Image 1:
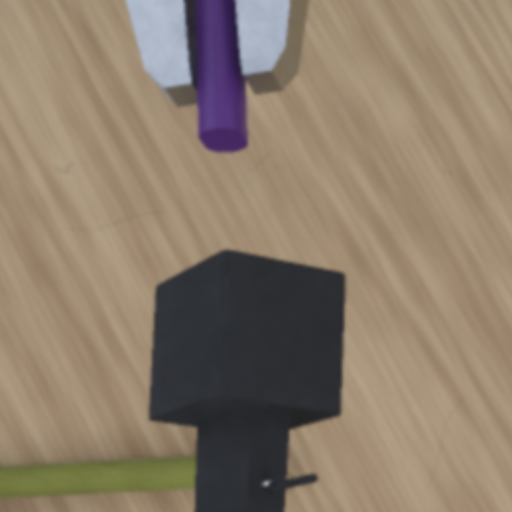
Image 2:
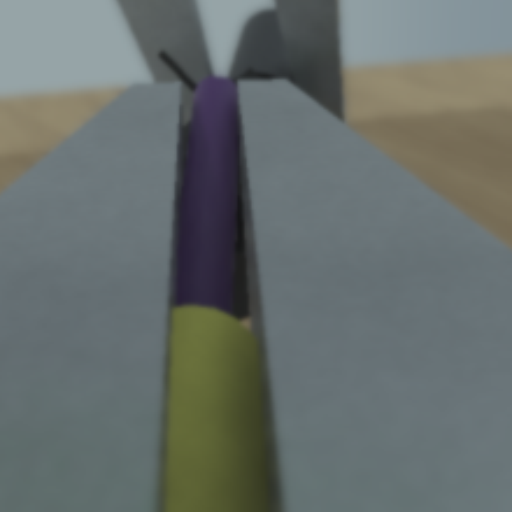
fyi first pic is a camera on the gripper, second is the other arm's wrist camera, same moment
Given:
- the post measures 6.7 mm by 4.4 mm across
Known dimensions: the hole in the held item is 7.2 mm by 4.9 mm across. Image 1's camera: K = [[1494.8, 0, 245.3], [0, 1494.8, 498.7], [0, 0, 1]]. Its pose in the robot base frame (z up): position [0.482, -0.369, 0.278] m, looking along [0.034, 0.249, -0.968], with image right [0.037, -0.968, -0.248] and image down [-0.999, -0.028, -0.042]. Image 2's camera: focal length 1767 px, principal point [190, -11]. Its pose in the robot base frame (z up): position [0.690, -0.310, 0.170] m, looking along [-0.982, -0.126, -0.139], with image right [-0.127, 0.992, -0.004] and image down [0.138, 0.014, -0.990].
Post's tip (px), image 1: [223, 140]
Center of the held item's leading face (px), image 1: [248, 279]
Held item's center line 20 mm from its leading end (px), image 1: [240, 459]
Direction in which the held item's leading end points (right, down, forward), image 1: [0.04, -0.99, 0.13]
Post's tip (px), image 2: [217, 108]
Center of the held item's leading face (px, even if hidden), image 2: [235, 222]
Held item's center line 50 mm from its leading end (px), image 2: [266, 84]
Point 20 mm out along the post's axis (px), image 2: [221, 55]
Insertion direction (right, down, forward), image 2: [-0.04, 0.22, -0.97]
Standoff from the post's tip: 10 mm
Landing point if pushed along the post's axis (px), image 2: [233, 258]
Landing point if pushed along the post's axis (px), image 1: [246, 191]

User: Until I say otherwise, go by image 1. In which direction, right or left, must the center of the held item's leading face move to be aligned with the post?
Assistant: Left

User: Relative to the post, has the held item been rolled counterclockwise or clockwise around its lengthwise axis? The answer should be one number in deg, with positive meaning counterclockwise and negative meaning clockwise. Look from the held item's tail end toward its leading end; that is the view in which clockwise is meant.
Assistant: -42

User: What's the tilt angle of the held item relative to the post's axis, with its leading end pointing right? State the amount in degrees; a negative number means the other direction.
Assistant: +4

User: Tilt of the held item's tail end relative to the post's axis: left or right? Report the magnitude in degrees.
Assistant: Left, 4°

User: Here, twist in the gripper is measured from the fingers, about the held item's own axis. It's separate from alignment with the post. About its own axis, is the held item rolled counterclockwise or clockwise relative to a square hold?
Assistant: Clockwise

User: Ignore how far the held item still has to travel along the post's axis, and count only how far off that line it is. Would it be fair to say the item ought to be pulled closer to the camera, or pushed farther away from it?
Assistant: pulled

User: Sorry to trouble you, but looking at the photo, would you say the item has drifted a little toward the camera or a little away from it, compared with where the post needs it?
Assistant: away

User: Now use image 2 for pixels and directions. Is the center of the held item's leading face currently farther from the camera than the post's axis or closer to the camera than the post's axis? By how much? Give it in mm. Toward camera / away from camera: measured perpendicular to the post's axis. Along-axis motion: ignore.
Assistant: Farther, 15 mm

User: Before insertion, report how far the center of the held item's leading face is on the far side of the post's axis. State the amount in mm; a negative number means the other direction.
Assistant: +15
